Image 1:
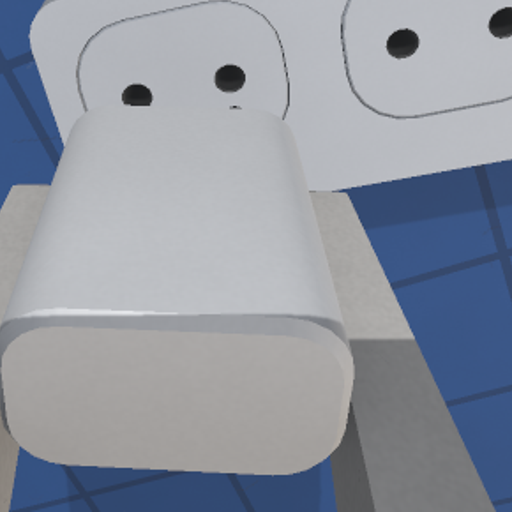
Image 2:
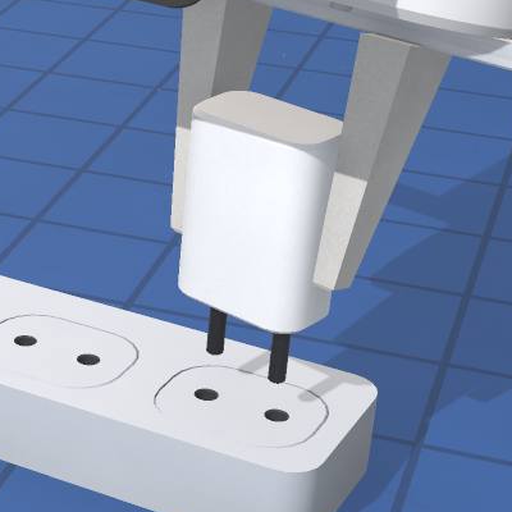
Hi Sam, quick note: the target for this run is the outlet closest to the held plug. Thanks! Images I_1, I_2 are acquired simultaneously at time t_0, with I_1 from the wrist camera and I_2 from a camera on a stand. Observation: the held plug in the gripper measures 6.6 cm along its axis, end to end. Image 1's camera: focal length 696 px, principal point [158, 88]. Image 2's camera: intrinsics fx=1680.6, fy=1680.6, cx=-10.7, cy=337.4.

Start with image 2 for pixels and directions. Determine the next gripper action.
Turn the held plug 14 degrees counterclockwise, as seen from its rear end. Then slide it straight in.

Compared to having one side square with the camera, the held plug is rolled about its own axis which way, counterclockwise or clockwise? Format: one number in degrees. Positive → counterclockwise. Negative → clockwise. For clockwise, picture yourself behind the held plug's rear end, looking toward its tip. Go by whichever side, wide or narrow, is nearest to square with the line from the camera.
-34
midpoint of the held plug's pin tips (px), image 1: [183, 114]
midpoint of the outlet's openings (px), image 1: [183, 88]
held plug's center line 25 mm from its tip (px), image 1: [180, 186]
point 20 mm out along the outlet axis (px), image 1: [182, 136]
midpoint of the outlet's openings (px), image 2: [241, 404]
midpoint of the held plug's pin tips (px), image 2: [245, 366]
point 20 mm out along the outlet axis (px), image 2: [248, 334]
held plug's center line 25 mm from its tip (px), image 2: [254, 275]
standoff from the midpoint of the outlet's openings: 10.9 mm
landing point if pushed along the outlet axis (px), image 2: [241, 404]
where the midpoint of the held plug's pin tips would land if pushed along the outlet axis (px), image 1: [183, 89]
